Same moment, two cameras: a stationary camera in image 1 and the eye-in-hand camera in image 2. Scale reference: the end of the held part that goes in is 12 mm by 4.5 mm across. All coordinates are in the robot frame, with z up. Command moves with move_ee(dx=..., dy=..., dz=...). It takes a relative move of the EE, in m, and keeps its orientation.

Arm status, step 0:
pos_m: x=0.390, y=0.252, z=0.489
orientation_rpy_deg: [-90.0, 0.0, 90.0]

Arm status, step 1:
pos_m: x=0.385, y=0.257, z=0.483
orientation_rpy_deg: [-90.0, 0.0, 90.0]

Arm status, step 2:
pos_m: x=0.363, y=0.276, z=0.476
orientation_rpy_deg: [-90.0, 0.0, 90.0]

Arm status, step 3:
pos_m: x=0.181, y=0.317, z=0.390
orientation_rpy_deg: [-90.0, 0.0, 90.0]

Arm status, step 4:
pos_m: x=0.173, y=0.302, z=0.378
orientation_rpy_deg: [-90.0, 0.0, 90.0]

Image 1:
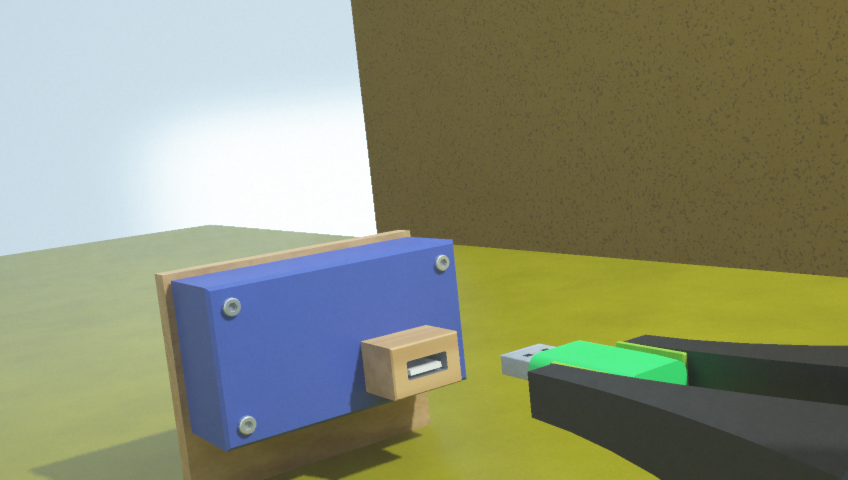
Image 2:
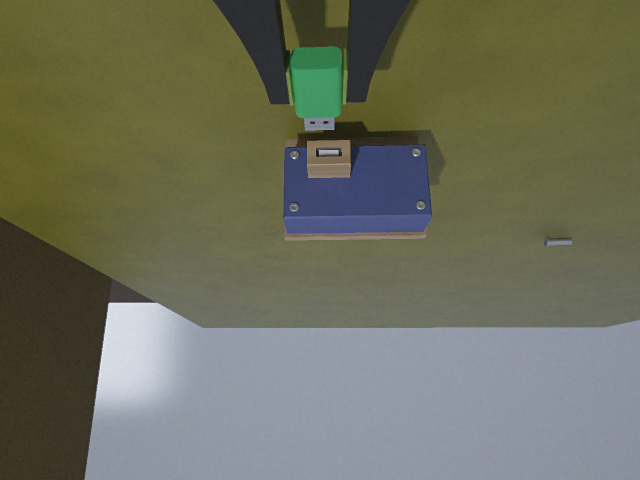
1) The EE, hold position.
move_ee(dx=0.000, dy=0.000, dz=0.000)
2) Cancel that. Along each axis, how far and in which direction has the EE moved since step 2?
x=-0.190, y=0.026, z=-0.098
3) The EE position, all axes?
x=0.173, y=0.302, z=0.378
